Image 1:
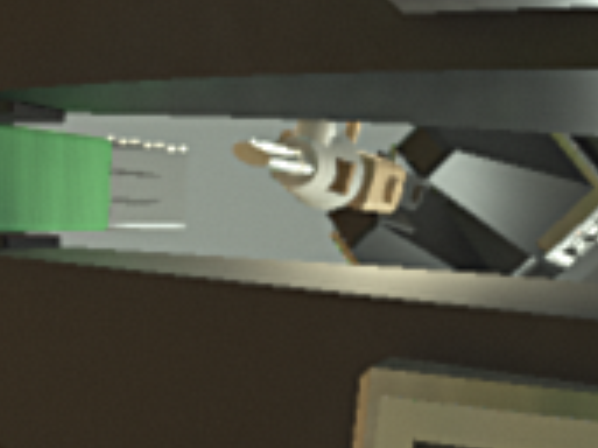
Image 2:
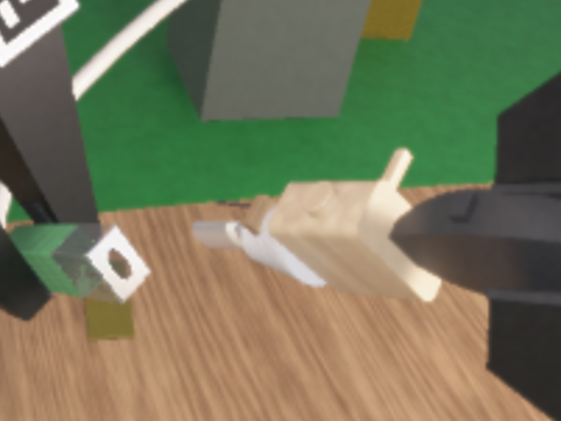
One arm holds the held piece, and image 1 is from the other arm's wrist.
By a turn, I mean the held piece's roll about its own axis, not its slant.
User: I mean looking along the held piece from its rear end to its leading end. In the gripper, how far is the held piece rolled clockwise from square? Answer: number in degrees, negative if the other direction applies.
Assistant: 31
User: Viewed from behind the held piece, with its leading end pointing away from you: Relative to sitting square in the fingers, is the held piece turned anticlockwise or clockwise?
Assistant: Clockwise
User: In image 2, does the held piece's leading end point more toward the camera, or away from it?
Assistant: Away
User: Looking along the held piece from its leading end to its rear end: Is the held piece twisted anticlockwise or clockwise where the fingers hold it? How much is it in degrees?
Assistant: 31° anticlockwise
